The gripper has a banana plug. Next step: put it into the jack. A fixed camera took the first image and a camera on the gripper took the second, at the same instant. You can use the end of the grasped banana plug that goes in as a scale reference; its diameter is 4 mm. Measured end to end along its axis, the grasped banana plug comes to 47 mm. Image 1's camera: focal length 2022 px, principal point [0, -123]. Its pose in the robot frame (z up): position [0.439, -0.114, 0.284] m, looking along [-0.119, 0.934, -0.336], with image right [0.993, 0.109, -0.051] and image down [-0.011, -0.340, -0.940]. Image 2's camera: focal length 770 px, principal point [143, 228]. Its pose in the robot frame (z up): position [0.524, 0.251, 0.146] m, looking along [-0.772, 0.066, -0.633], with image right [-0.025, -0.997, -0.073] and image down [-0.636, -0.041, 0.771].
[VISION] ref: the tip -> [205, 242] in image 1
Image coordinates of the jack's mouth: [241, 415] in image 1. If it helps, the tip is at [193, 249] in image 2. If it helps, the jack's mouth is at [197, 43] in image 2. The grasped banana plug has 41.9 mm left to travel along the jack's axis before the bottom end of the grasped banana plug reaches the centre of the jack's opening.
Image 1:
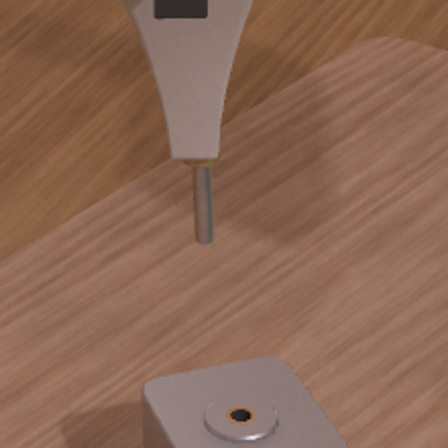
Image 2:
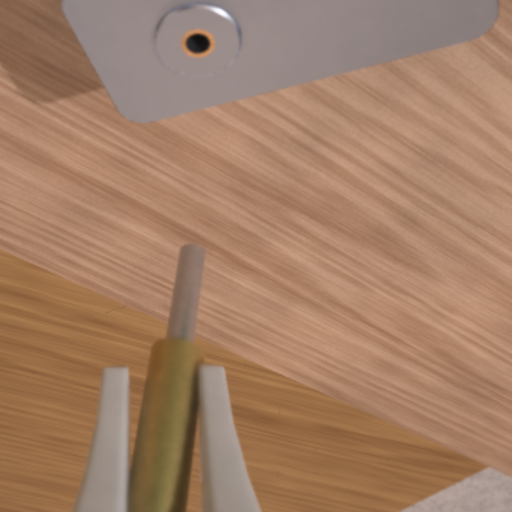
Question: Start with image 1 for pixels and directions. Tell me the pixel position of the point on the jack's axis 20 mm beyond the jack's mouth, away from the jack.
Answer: [239, 333]

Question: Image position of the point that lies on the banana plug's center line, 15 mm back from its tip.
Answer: [202, 173]

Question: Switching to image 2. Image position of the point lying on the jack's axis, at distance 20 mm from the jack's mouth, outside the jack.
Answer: [194, 118]

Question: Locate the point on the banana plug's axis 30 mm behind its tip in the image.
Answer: [166, 432]

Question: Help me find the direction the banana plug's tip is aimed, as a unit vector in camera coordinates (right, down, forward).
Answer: [0.16, -0.78, 0.61]

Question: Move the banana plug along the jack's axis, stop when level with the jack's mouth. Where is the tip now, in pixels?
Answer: [200, 73]

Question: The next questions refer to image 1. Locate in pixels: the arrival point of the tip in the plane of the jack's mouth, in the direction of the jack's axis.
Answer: [208, 416]

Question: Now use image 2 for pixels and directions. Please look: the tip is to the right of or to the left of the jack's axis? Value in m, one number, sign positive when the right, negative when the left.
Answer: 0.0007

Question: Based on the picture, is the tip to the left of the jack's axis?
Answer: No

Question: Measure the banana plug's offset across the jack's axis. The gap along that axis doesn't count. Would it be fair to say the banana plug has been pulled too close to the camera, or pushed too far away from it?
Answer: pushed

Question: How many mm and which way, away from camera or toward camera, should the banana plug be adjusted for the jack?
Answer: 6.8 mm toward the camera.

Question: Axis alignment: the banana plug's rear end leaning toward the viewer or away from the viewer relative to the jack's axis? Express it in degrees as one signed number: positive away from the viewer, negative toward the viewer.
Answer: 1

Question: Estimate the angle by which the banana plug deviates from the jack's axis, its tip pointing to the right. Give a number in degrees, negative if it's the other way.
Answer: 5
